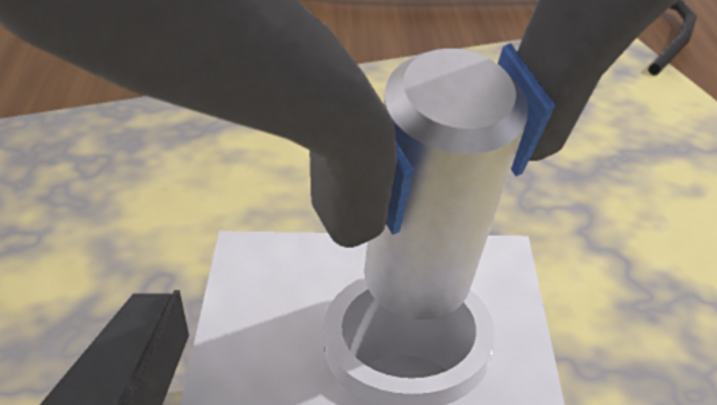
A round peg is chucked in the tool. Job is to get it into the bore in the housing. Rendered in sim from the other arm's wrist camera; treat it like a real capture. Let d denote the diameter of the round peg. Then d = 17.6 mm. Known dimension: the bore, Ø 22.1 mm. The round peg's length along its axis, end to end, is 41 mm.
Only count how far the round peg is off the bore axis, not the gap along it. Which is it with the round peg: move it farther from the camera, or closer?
Move it closer to the camera, 5 mm.
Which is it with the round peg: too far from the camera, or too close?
Too far from the camera, 5 mm.
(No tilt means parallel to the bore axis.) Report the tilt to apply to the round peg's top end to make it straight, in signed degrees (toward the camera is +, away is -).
-12°
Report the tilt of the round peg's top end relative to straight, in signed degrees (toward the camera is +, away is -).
+12°
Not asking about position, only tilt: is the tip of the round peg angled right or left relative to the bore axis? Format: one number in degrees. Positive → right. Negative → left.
-5
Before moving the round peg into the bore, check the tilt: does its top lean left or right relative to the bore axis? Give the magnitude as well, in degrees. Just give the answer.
Right, 5 degrees
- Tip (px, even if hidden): (416, 280)
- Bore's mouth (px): (409, 326)
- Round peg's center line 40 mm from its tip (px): (458, 93)
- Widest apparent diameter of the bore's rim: 134 px
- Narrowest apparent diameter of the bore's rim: 97 px
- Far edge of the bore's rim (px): (412, 280)
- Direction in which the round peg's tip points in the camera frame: [-0.12, 0.52, 0.84]
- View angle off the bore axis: 44 degrees
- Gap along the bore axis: 5 mm
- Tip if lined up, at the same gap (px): (410, 302)
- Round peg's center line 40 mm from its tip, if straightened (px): (433, 49)
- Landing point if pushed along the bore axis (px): (415, 303)
